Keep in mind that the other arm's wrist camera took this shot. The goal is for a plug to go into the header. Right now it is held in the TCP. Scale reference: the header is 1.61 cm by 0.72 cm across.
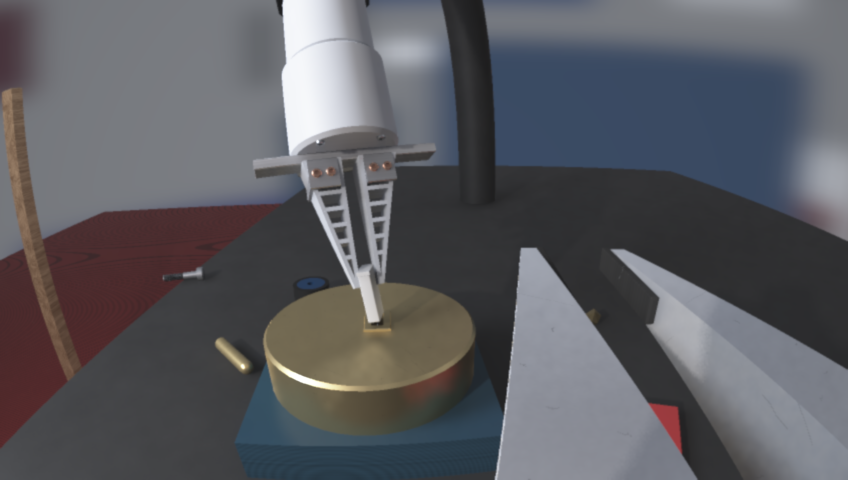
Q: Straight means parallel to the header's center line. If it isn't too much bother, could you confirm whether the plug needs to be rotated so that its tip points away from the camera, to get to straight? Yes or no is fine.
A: Yes
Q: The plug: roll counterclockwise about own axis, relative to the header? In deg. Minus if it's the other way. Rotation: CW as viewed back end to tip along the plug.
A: -7
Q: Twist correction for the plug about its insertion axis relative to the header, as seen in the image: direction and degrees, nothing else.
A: counterclockwise 7°
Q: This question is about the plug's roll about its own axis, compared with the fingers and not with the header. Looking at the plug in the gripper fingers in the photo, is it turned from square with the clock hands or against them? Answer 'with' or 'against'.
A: with
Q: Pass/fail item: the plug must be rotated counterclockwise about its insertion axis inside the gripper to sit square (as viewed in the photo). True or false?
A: True
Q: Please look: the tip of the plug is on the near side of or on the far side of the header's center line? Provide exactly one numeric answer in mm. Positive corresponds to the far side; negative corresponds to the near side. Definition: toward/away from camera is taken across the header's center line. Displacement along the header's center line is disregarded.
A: -6.0
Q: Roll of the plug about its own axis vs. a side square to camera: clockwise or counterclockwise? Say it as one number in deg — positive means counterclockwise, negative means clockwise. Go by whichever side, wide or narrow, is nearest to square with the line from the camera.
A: -14
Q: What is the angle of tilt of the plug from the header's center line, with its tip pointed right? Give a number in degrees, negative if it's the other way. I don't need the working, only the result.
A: 9
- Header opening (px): (377,318)
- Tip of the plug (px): (376,317)
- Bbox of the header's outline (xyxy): [370, 312, 383, 325]
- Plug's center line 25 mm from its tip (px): (367,275)
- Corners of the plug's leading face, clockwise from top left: (373,313), (384,311), (380,321), (368,323)
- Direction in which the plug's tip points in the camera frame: [0.18, 0.97, 0.19]
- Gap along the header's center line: 4.4 mm
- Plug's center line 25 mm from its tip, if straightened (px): (373,276)
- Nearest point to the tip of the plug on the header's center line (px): (376,312)
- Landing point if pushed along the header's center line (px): (376,323)
